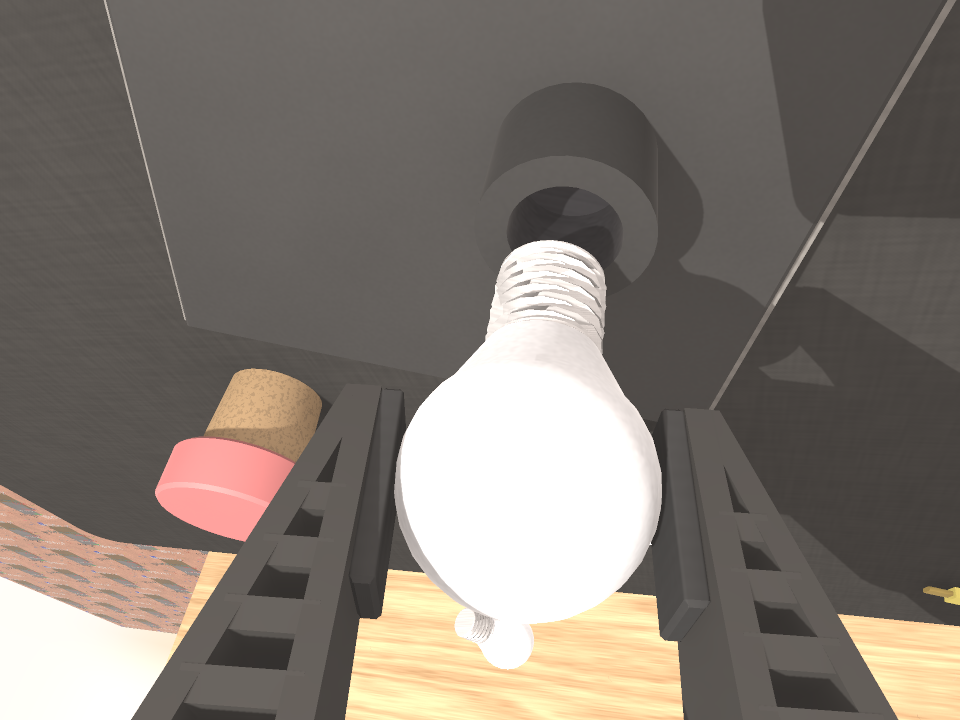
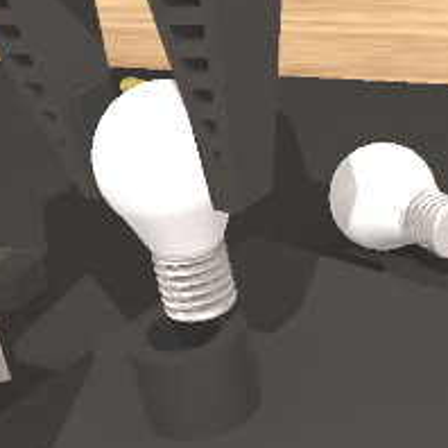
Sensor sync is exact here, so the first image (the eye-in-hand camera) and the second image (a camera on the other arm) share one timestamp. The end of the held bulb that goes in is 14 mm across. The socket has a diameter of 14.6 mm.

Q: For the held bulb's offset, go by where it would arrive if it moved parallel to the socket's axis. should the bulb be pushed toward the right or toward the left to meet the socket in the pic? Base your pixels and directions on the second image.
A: toward the left

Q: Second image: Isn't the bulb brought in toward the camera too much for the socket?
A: No

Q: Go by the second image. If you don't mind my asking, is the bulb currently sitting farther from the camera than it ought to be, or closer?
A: farther

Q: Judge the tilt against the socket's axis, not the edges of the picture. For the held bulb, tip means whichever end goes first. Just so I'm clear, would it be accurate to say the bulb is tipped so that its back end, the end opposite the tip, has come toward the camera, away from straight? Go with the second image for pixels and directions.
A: No

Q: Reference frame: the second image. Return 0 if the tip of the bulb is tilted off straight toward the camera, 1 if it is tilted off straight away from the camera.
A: 0
